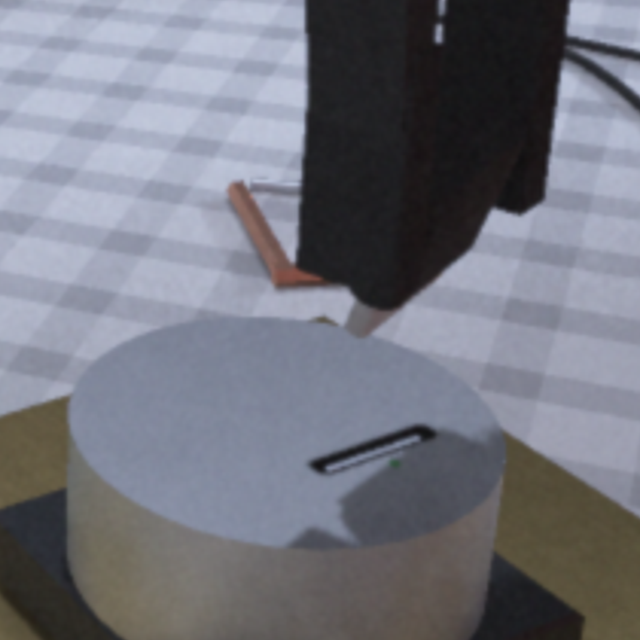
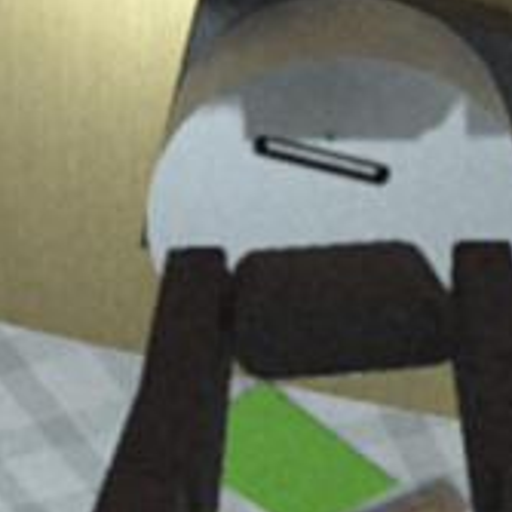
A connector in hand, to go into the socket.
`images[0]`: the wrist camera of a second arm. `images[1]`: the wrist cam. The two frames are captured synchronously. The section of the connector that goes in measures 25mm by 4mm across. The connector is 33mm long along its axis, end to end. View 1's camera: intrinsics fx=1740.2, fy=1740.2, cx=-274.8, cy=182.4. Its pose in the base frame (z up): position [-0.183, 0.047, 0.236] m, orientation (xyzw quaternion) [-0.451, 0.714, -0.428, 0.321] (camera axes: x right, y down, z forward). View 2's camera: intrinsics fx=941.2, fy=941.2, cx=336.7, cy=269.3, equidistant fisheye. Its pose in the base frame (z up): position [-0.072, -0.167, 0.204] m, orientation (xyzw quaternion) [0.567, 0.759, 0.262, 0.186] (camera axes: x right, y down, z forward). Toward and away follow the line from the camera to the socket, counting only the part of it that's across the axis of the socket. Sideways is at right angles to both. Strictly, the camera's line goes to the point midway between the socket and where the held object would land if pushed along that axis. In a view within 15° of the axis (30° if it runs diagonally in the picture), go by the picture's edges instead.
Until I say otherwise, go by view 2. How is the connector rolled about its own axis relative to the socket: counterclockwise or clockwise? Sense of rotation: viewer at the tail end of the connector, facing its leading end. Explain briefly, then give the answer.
Across its leading end, its midline runs from (242,261) to (404,249)
Matched to the socket, that would run from (244,236) to (400,273)
So it's rolled about 18° counterclockwise
Final answer: Counterclockwise

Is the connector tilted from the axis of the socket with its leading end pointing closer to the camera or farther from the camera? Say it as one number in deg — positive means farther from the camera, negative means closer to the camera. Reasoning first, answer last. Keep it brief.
If it were straight, the connector would be seen about 37° from end-on
It's seen about 19° from end-on
Its tail end leans 37 - 19 = 18° closer to the camera, so its leading end points farther from the camera
Final answer: 18

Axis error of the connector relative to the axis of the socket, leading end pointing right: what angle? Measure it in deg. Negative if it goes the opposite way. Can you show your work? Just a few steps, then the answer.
Leading end at (324,255)
30 mm back along its center line: (347,330)
If it were straight, that would be at (325,394)
The difference has a component of 22.7 px right
At about 7.94 px/mm, that's 22.7 / 7.94 = 2.9 mm
Its tail end leans asin(2.9 / 30) = 6° that way, so its leading end points left
Final answer: -6
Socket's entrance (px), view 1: (373,449)
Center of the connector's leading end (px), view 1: (393,300)
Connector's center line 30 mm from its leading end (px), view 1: (456,166)
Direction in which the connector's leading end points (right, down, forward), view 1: [-0.06, 0.73, 0.68]
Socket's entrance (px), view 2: (322,160)
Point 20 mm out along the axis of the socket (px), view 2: (322,223)
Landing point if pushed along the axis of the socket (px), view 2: (323,155)
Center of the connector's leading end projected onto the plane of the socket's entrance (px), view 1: (377,452)

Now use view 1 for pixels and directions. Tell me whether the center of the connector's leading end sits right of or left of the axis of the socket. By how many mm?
Right, 0.7 mm

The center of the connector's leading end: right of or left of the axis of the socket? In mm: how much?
Right, 0.7 mm

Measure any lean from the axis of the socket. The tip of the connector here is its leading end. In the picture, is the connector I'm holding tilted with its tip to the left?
Yes

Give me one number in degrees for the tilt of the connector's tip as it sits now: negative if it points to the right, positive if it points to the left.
+13°
